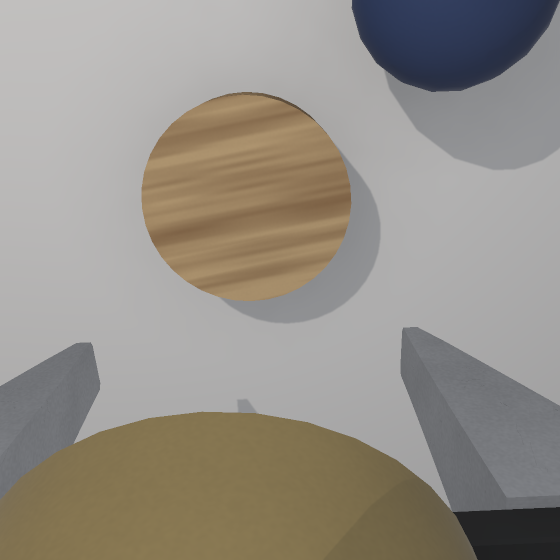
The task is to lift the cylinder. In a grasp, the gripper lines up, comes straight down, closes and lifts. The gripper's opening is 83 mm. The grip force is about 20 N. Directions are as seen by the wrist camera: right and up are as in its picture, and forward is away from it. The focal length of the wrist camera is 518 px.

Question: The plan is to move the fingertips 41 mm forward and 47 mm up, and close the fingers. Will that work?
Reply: Yes

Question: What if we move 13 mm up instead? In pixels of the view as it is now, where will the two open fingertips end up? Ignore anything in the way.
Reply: (96, 318) and (401, 303)

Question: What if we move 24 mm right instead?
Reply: (183, 364) and (488, 350)
